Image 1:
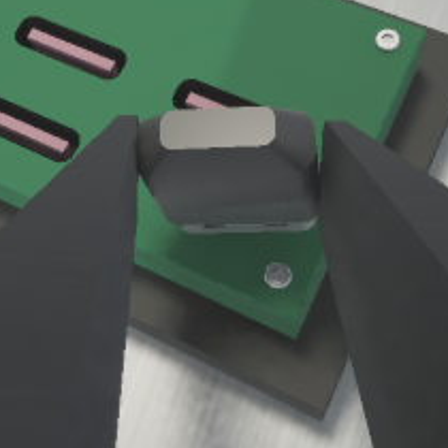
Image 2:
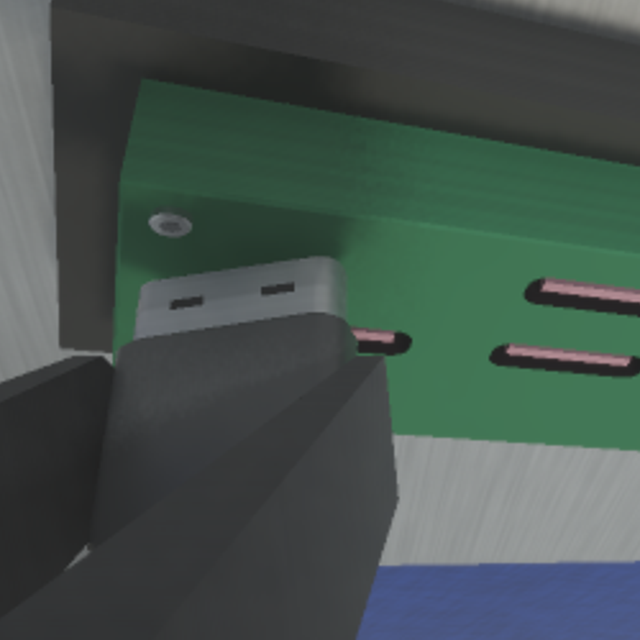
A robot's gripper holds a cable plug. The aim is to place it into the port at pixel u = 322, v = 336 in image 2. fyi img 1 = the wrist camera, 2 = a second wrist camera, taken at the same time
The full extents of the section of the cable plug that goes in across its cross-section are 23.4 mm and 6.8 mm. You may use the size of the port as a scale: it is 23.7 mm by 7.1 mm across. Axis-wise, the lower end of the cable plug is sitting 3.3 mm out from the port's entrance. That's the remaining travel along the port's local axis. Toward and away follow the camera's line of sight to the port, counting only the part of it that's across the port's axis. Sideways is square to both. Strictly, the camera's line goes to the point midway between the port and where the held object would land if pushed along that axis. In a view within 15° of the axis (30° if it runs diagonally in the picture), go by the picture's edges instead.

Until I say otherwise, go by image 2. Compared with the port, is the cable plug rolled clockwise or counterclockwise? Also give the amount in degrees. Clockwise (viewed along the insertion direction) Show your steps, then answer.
Across its leading end, its midline runs from (145, 297) to (344, 267)
Matched to the port, that would run from (136, 273) to (347, 290)
So it's rolled about 25° counterclockwise
Answer: counterclockwise, 25°

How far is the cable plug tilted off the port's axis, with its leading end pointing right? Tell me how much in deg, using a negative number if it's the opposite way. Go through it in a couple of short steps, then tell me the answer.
Leading end at (245, 282)
20 mm back along its center line: (233, 431)
If it were straight, that would be at (224, 434)
The difference has a component of 8.6 px right
At about 9.81 px/mm, that's 8.6 / 9.81 = 0.9 mm
Its tail end leans asin(0.9 / 20) = 3° that way, so its leading end points left
Answer: -3

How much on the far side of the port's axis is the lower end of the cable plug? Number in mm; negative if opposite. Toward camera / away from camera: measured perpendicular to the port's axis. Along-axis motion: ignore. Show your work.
Image 2: leading end at (245, 282), port at (322, 336)
Image 1: leading end at (247, 213), port at (233, 113)
Let g be the gap along the axis, d the offset away from image 2's camera, and s the offset to the right in image 2
s ≈ -9.8 mm
In image 2 it looks -6.0 mm out along the axis: 0.87 g + 0.49 d + 0.02 s = -6.0
In image 1 it looks -17.1 mm out along the axis: 0.42 g + 0.79 d + 0.45 s = -17.1
Solving: g = 3.4 mm, d = -17.9 mm
Answer: -17.9

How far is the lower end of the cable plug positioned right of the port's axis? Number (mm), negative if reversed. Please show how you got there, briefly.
Leading end at (245, 282), port at (322, 336)
Gap along the axis ≈ 3.3 mm
Pushed straight in, it lands at (248, 259)
Its miss has a component of 81.7 px left
Scale that way ≈ 8.31 px/mm
Offset = 81.7 / 8.31 = 9.8 mm
Answer: -9.8

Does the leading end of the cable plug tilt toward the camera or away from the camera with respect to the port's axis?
away

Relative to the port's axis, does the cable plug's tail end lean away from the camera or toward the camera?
toward
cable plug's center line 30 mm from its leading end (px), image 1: (224, 149)
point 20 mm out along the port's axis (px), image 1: (225, 63)
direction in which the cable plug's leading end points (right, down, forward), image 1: [0.19, 0.41, 0.89]
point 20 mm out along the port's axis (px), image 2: (309, 473)
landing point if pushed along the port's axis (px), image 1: (248, 219)
